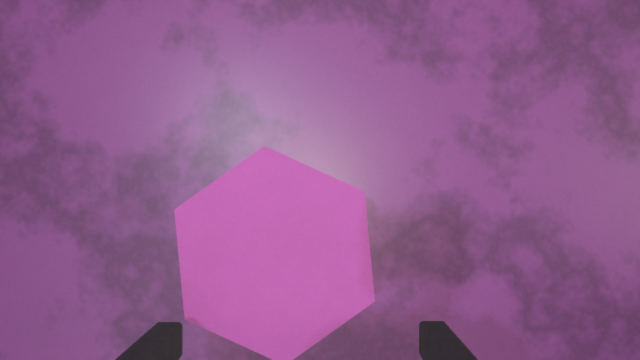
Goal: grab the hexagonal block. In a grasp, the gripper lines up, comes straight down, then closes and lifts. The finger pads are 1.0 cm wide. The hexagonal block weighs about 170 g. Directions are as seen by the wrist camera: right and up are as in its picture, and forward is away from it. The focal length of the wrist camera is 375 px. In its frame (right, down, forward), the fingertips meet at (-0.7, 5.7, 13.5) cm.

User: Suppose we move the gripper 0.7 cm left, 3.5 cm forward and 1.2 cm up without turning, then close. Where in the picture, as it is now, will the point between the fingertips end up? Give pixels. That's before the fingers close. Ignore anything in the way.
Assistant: (288, 280)

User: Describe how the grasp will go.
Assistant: It's held firmly, and lifts cleanly.

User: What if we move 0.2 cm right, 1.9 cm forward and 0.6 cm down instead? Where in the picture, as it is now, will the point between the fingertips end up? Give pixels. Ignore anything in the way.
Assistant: (307, 332)

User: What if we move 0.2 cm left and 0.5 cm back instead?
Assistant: (292, 345)
